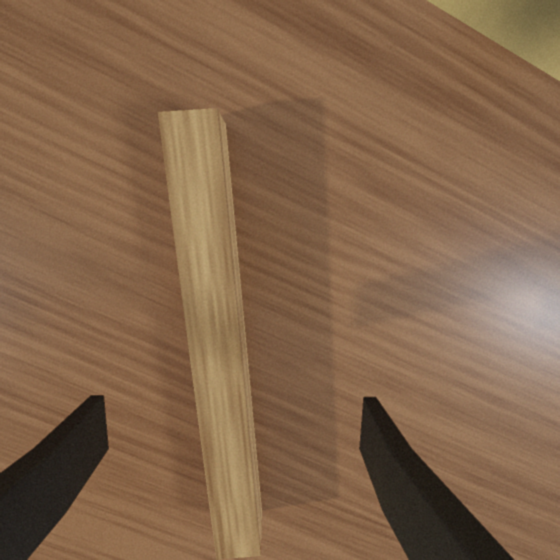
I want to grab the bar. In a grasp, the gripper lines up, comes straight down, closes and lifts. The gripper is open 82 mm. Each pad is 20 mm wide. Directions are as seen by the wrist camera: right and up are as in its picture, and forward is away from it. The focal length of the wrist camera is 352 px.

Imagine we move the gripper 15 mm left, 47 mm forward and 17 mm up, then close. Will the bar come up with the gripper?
Yes

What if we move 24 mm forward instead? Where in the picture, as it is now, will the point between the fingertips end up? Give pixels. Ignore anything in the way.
(243, 398)

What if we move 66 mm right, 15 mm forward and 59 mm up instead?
(421, 246)

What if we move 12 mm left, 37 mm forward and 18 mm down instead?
(217, 429)
